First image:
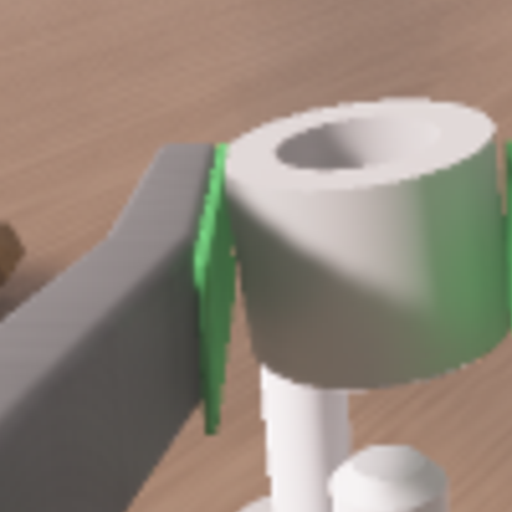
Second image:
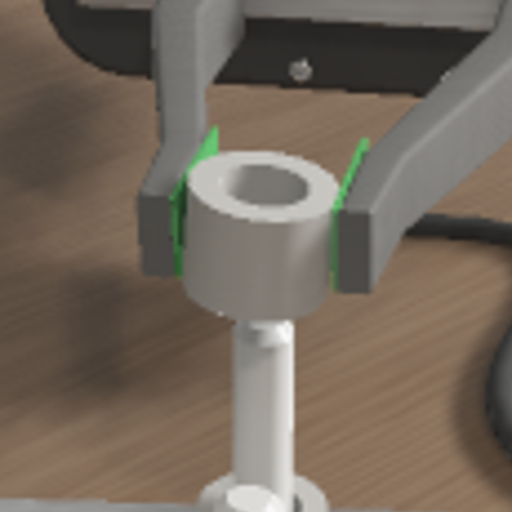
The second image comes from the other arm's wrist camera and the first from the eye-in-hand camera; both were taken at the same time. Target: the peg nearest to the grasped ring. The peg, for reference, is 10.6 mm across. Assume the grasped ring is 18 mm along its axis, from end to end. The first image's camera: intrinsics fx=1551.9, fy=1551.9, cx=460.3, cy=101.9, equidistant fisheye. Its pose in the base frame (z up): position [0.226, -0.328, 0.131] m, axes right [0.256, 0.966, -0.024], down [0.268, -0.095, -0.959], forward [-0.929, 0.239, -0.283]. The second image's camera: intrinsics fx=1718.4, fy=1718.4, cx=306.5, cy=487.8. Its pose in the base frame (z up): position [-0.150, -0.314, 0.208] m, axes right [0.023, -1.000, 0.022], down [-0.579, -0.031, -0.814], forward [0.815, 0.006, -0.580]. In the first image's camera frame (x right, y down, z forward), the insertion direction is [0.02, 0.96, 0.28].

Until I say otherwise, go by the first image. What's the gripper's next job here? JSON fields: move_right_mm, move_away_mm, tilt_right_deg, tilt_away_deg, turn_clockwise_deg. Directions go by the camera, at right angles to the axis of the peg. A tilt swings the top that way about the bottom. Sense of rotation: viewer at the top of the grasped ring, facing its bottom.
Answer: {"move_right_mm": -0.1, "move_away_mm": -6.4, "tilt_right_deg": 5, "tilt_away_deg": 0, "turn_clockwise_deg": 0}
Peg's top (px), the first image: (388, 461)
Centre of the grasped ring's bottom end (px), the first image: (382, 331)
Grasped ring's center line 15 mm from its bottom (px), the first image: (361, 177)
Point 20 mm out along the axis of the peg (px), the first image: (378, 257)
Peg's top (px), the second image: (263, 320)
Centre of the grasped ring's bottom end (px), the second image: (254, 285)
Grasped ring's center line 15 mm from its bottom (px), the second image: (262, 203)
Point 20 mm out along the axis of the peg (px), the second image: (264, 214)
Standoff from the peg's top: 10.2 mm
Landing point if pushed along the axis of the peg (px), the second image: (254, 338)
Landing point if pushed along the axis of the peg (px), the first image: (387, 428)
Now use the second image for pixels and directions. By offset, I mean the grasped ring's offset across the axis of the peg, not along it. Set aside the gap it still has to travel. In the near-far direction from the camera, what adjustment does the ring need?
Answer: Move it farther from the camera.
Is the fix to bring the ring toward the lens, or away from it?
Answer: Away from the lens, 6.2 mm.
